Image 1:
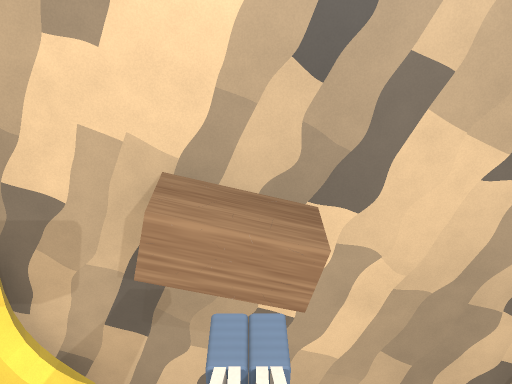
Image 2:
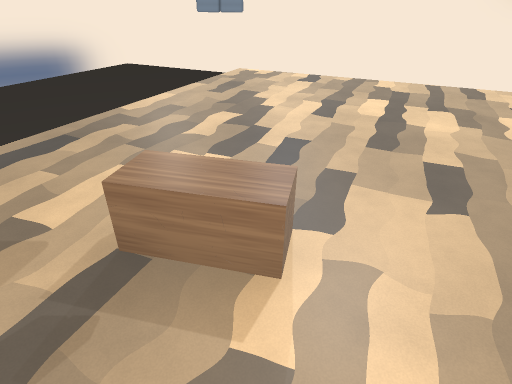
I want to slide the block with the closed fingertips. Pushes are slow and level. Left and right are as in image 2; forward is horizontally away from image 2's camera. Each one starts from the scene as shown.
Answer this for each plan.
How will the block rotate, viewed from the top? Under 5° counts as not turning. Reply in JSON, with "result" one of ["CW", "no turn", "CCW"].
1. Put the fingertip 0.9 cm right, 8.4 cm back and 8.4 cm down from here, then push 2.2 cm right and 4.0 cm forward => {"result": "CCW"}
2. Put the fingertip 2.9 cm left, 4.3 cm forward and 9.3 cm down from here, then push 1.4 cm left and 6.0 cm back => {"result": "CCW"}
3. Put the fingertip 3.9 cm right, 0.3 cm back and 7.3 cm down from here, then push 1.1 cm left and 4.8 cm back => {"result": "CW"}
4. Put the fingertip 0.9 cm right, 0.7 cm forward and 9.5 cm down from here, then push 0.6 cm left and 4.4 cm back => {"result": "CW"}
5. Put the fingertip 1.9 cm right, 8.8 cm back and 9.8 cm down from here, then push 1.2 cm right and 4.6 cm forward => {"result": "CCW"}
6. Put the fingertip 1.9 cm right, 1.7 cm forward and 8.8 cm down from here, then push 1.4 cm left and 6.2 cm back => {"result": "CW"}
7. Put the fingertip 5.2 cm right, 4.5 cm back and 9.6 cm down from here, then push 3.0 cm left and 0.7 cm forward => {"result": "no turn"}
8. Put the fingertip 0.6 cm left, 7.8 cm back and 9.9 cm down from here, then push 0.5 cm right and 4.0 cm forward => {"result": "CCW"}
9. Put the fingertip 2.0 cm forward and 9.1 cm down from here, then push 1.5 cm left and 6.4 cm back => {"result": "CCW"}
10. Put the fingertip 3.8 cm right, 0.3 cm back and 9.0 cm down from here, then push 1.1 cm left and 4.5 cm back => {"result": "CW"}
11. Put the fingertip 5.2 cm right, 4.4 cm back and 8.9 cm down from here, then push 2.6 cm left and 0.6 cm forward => {"result": "no turn"}
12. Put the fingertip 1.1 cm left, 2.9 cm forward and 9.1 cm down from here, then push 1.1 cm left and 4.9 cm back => {"result": "CCW"}
